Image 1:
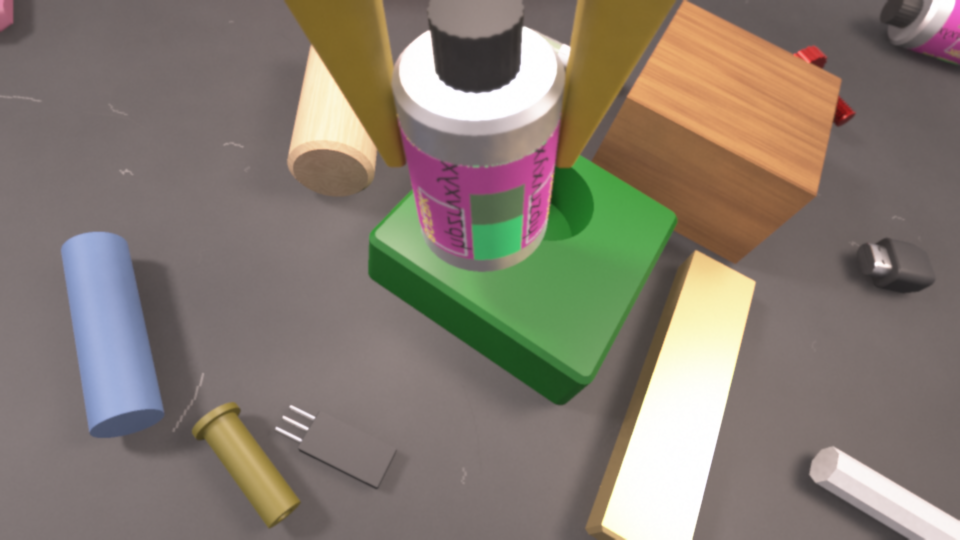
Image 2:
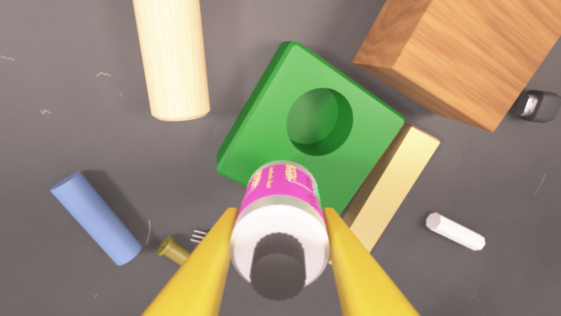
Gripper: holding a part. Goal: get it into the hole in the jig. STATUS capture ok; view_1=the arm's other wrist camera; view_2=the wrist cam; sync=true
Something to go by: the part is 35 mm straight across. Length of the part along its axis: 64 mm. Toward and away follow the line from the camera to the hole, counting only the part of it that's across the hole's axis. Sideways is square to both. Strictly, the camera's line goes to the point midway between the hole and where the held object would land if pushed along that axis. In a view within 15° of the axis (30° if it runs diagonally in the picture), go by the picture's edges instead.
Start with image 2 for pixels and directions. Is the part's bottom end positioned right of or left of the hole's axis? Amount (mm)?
25.0 mm left
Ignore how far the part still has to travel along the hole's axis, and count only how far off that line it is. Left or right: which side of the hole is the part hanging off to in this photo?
left
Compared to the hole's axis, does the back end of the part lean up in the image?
yes
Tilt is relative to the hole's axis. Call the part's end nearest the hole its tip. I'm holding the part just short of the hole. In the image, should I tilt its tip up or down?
Up
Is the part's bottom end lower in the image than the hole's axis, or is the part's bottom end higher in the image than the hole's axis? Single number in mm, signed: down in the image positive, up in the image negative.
+29.1
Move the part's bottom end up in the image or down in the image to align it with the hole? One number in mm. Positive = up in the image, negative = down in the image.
+29.1
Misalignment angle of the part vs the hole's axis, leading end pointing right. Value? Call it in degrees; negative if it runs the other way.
+12.8
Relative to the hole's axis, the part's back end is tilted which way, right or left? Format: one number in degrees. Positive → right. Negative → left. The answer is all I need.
-12.8
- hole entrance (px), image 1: [542, 195]
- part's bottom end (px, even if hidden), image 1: [483, 222]
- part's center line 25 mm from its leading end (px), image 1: [481, 159]
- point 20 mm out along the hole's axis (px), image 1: [560, 156]
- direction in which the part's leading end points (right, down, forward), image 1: [0.03, 0.53, 0.85]
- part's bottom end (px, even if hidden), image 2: [282, 192]
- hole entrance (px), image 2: [320, 123]
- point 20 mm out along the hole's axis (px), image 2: [333, 132]
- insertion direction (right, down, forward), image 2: [-0.19, -0.34, 0.92]
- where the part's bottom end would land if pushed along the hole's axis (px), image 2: [275, 176]
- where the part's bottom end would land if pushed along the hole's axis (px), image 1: [470, 259]
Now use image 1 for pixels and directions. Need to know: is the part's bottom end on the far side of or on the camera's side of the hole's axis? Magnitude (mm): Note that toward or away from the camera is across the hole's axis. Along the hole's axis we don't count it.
36.0 mm to the camera's side
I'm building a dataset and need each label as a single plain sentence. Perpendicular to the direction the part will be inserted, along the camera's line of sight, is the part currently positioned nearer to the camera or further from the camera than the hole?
It is positioned nearer to the camera.
